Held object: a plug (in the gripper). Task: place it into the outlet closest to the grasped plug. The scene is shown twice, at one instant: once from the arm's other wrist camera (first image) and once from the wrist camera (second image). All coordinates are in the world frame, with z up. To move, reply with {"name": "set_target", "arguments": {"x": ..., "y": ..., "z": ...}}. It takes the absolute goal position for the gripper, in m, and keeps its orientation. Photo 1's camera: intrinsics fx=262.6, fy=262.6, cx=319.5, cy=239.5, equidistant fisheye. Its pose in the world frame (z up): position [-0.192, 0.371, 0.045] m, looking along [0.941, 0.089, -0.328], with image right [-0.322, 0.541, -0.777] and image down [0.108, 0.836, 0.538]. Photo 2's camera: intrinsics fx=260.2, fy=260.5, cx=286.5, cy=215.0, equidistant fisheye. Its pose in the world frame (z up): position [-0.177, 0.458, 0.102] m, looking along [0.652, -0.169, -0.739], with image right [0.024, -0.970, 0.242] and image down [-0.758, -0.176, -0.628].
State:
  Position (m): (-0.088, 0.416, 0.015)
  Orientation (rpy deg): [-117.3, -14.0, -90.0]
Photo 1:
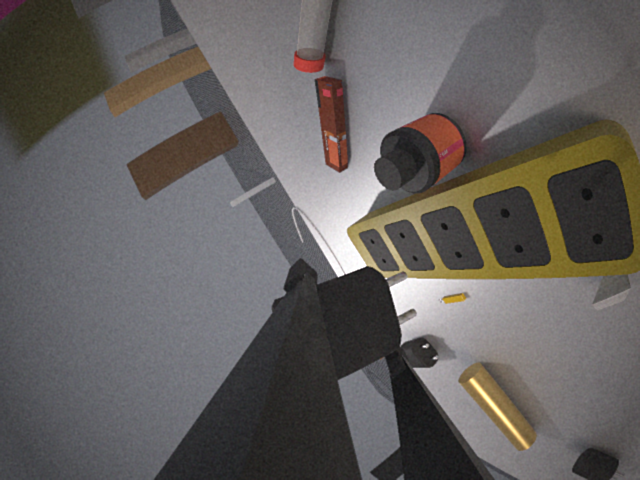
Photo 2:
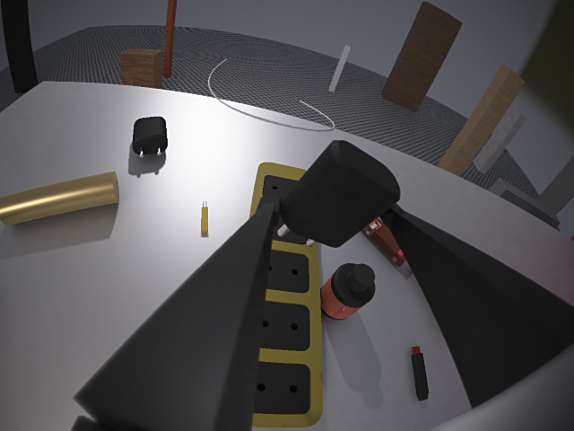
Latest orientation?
[-117.3, -14.0, -90.0]
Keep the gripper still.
{"name": "set_target", "arguments": {"x": -0.088, "y": 0.416, "z": 0.015}}
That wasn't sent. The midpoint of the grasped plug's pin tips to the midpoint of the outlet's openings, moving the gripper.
{"name": "set_target", "arguments": {"x": -0.084, "y": 0.414, "z": -0.028}}
